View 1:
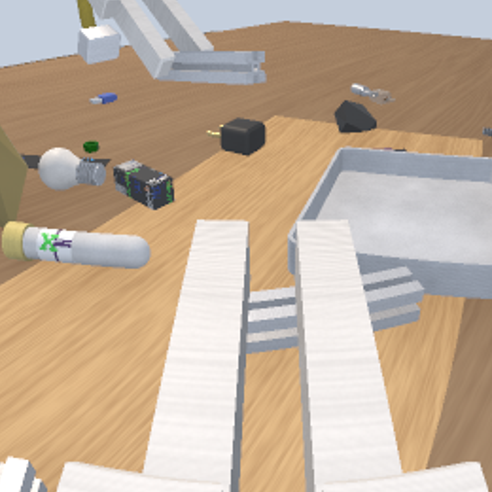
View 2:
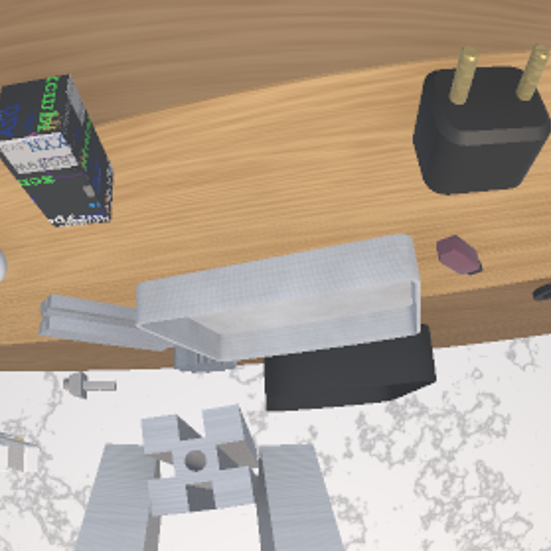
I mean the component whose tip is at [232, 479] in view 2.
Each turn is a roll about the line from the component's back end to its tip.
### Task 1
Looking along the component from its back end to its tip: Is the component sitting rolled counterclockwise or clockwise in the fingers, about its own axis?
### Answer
Counterclockwise

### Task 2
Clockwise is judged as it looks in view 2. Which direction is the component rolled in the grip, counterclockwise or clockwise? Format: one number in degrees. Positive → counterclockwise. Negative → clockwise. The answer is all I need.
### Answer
8.1

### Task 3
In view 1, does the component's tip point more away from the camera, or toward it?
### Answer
Toward

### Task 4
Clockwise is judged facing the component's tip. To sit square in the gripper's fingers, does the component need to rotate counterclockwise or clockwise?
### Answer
Counterclockwise

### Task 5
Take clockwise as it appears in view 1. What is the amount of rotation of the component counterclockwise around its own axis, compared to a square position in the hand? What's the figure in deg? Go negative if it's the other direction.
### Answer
-8.1
